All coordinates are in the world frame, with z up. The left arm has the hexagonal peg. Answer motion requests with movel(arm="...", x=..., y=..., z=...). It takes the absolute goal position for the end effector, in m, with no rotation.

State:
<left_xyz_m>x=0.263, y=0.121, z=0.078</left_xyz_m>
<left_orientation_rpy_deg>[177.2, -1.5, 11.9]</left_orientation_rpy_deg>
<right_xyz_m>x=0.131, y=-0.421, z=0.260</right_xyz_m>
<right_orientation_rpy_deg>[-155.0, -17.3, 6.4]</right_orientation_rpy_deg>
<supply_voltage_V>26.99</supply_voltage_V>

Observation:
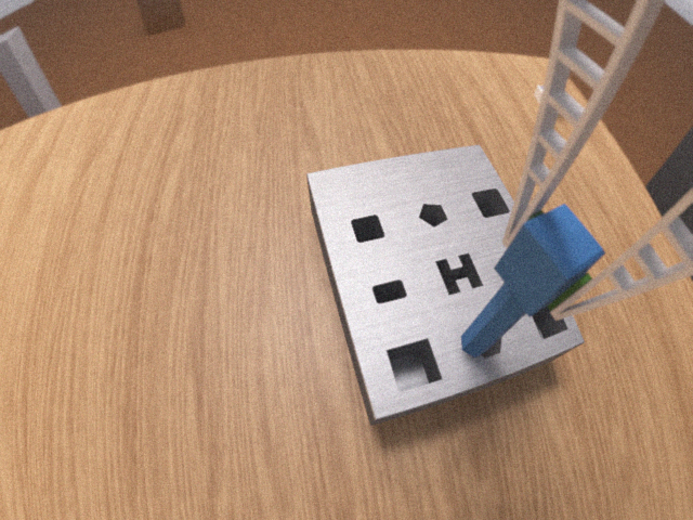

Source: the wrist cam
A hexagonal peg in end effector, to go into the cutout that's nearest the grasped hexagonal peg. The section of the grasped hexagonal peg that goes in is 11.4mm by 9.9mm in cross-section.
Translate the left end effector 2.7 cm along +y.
movel(arm="left", x=0.263, y=0.148, z=0.078)
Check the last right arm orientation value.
[-155.0, -17.3, 6.4]
